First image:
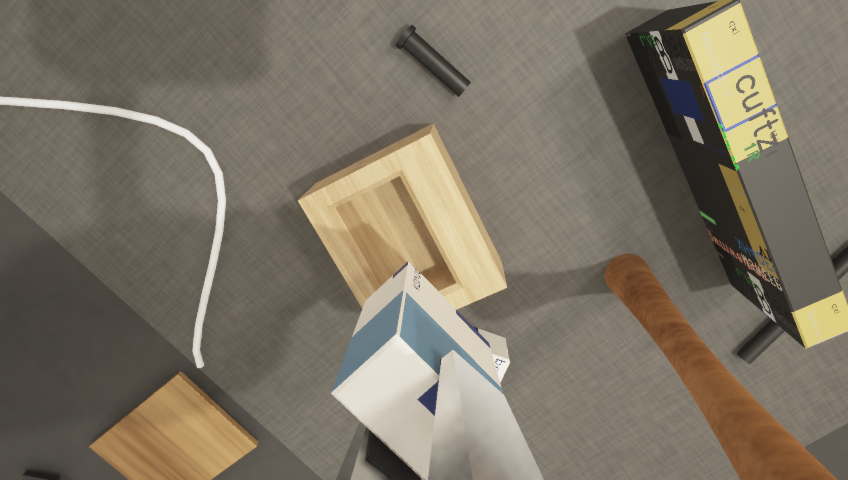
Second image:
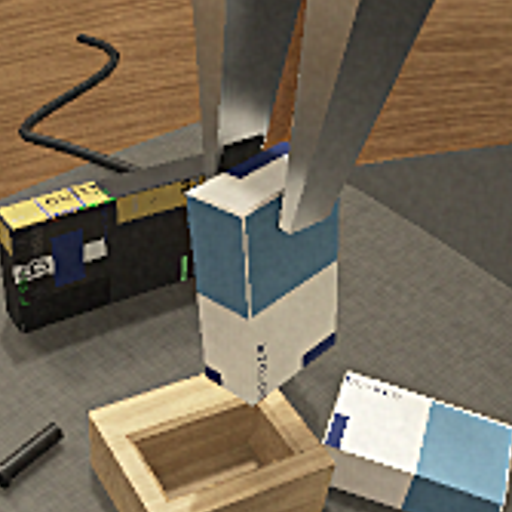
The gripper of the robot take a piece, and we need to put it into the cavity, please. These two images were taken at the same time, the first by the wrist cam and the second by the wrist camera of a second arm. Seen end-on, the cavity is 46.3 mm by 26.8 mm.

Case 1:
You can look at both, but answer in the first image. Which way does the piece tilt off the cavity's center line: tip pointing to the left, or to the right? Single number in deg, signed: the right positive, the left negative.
-1

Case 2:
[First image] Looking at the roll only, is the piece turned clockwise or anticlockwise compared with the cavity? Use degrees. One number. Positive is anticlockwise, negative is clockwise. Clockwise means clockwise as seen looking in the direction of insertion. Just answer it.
17

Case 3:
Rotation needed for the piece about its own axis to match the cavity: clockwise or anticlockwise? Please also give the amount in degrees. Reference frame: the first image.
clockwise, 17°

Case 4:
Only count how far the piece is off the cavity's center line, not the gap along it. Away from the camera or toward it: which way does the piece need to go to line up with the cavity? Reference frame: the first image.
toward

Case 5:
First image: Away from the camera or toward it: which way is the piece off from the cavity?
away

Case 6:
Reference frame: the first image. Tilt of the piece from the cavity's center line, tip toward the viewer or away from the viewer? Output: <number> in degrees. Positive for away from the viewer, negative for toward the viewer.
8

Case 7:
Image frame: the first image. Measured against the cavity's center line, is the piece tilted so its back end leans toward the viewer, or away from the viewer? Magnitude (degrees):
toward, 8°

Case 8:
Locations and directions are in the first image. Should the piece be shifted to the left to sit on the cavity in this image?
Yes

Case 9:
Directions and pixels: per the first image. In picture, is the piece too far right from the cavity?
Yes
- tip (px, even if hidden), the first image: (427, 321)
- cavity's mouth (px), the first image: (396, 248)
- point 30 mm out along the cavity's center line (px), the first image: (387, 280)
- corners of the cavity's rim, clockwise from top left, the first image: (334, 209), (399, 177), (456, 285), (394, 312)
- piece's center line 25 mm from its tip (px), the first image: (427, 350)
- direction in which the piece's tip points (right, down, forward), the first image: [0.00, -0.21, 0.98]
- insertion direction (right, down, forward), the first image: [0.04, -0.34, 0.94]
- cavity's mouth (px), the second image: (214, 443)
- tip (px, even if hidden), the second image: (272, 361)
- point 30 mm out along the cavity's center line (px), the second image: (222, 376)
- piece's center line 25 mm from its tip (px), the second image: (270, 298)
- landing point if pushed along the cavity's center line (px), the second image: (263, 416)
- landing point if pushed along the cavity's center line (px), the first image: (430, 289)
